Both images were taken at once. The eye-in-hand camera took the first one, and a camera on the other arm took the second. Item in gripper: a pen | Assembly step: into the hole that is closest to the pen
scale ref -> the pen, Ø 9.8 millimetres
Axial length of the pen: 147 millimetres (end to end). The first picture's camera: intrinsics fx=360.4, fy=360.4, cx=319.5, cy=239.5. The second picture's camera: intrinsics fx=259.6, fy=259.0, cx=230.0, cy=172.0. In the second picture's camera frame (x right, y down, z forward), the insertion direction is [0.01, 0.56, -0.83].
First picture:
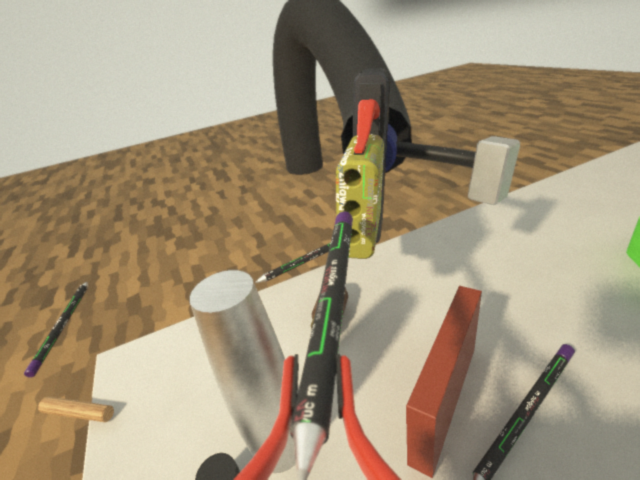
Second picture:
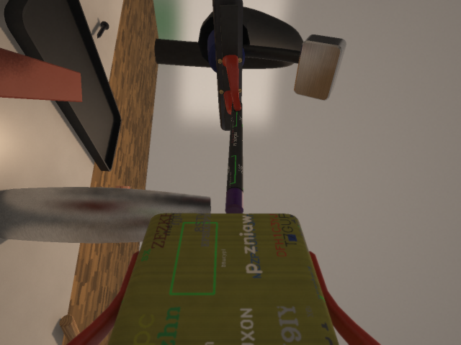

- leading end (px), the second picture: (234, 212)
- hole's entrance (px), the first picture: (352, 208)
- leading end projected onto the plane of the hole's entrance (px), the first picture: (348, 206)
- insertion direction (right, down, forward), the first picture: [0.20, -0.48, 0.85]
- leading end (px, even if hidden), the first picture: (344, 218)
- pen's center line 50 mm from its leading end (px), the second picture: (235, 157)

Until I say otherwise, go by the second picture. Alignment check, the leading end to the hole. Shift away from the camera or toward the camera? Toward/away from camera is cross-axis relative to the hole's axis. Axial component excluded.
toward

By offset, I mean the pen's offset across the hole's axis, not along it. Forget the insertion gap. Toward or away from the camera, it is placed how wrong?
Too far away from the camera

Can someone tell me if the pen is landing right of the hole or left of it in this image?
It's landing right of it.

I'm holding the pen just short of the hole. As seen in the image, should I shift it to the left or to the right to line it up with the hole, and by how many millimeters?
To the left, 1.3 mm
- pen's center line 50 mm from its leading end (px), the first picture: (337, 262)
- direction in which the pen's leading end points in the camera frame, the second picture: [-0.03, 0.63, -0.78]
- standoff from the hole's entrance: 17.3 mm
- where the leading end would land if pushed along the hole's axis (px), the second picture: (235, 237)

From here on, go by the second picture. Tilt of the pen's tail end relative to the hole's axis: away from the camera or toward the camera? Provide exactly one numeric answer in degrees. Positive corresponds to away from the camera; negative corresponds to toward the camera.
-4.5
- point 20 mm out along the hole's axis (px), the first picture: (347, 223)
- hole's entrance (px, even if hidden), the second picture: (232, 233)
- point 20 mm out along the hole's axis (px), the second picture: (231, 205)

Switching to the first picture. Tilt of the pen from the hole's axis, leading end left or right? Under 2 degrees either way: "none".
left

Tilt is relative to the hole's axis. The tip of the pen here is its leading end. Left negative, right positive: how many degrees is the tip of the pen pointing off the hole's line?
-3.7°
